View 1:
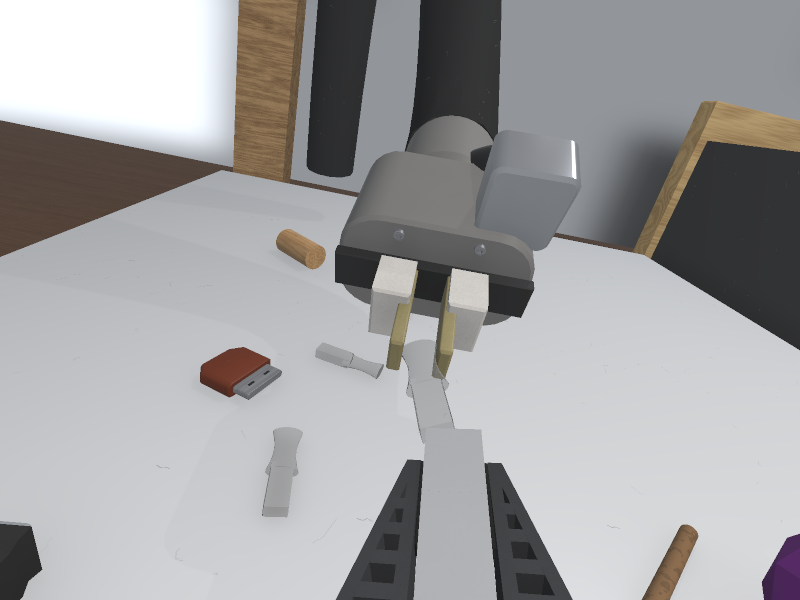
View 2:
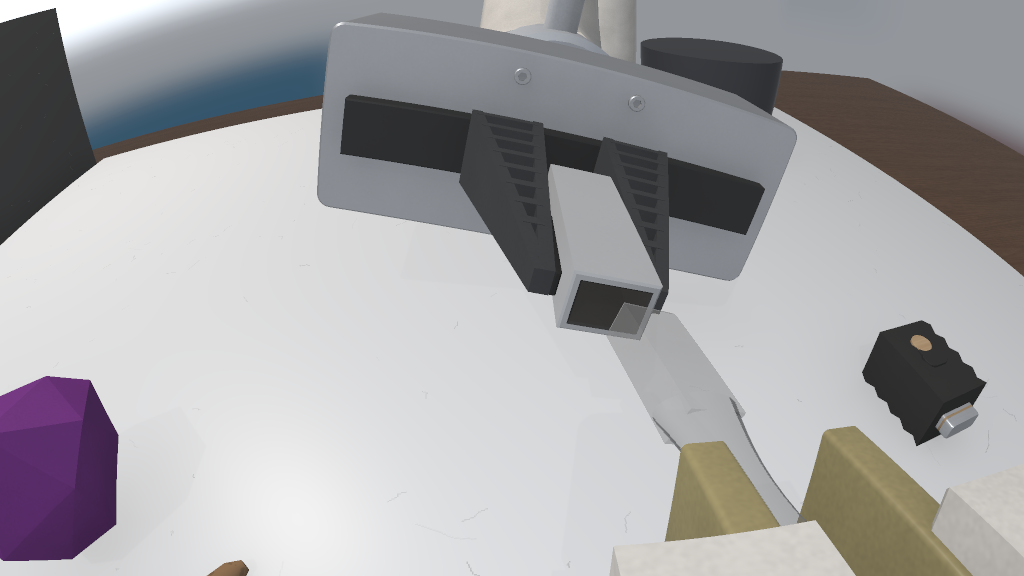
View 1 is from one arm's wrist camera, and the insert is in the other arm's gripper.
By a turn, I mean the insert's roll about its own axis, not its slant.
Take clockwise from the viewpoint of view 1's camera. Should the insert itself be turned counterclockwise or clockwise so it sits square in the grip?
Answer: Clockwise
